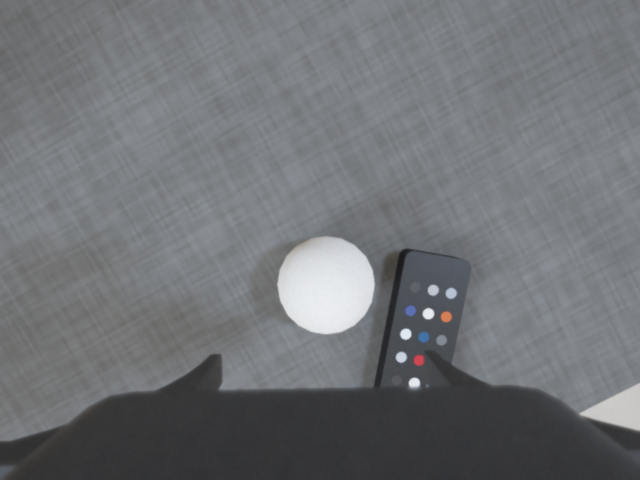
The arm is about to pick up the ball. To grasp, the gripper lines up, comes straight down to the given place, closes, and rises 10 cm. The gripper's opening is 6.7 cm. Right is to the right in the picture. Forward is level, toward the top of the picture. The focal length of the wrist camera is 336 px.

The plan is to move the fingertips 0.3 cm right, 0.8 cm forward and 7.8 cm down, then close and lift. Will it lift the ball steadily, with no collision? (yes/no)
no

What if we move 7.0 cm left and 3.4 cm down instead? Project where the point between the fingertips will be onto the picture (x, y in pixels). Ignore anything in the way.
[160, 330]
